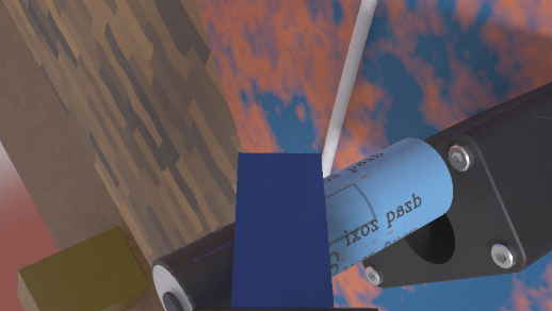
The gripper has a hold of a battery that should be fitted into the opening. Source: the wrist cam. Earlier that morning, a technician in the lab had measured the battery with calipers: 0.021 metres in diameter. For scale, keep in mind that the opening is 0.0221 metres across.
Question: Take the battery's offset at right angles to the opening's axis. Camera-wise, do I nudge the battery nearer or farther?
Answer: farther

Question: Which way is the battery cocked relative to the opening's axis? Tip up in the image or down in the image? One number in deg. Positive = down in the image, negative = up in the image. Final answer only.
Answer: 0.0

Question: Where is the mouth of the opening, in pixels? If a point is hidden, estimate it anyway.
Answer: [425, 228]

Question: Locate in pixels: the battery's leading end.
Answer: [422, 177]

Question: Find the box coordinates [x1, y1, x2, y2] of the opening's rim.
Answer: [397, 191, 455, 264]

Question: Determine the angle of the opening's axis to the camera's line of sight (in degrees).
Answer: 53.6 deg

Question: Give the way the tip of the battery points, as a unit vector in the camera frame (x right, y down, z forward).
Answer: [0.79, -0.42, 0.44]

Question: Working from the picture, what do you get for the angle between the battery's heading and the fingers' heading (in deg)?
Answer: 54.0 deg

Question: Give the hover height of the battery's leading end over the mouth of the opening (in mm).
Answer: 7.6 mm

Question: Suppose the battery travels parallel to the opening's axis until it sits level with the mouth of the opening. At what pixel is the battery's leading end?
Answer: [443, 166]

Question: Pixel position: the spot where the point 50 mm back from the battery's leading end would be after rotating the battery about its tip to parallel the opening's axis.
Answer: [257, 264]

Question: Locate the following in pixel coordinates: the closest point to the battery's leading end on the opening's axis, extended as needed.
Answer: [405, 239]
